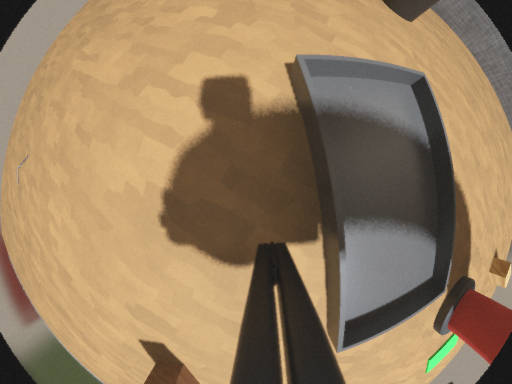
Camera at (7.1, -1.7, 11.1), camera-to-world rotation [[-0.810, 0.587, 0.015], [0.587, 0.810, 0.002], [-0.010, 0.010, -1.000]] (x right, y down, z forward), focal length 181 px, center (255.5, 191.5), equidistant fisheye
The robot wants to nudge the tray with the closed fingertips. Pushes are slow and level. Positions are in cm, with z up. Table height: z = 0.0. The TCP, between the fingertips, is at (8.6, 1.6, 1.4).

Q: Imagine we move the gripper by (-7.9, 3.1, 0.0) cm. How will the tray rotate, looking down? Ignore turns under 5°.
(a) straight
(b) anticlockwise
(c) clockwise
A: a
